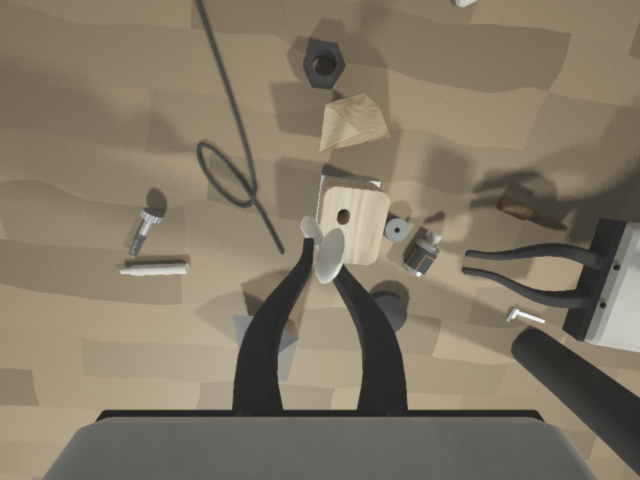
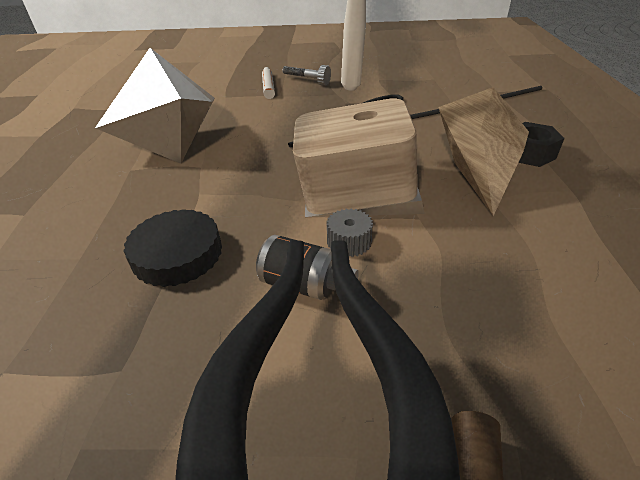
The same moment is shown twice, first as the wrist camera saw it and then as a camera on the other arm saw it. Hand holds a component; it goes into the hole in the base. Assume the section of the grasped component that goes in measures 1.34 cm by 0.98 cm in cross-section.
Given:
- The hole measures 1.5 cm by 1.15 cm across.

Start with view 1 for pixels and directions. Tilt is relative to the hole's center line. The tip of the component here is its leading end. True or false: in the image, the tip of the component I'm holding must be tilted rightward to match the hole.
True

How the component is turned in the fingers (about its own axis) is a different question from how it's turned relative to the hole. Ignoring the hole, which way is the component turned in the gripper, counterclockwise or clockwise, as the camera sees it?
It's turned clockwise in the gripper.

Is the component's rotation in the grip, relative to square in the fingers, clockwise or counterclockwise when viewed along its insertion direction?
Clockwise

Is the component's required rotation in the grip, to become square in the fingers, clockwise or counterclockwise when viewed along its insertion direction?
Counterclockwise

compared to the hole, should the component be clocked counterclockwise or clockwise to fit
counterclockwise

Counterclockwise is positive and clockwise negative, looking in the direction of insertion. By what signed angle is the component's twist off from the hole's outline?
-18°

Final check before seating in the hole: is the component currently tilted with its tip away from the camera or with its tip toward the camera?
It is tilted with its tip 8° away from the camera.

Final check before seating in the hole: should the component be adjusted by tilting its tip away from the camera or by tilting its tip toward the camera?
It should be adjusted by tilting its tip 8° toward the camera.

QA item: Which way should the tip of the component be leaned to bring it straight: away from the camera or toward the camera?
The tip should be leaned 8° toward the camera.

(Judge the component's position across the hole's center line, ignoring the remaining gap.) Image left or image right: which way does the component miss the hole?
Image left
